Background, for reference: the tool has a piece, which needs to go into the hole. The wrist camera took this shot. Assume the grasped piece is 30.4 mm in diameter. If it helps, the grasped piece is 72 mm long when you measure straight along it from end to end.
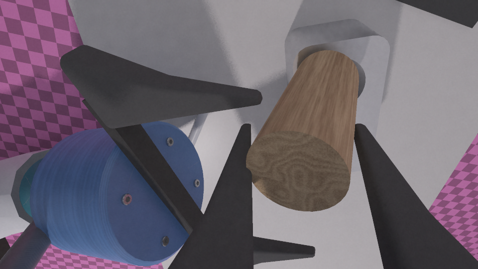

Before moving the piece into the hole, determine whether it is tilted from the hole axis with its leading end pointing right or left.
Right
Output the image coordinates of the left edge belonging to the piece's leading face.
(295, 76)
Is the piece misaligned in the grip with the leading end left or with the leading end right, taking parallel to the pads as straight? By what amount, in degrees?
Right, 22 degrees
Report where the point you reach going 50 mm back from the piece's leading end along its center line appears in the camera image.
(307, 134)
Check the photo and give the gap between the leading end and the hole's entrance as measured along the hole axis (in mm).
7.0 mm
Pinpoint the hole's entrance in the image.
(335, 86)
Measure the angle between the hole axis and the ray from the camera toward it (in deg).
32 degrees
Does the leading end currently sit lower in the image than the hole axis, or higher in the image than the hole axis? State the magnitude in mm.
Higher, 6.4 mm
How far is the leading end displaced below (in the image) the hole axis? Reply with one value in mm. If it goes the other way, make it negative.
-6.4
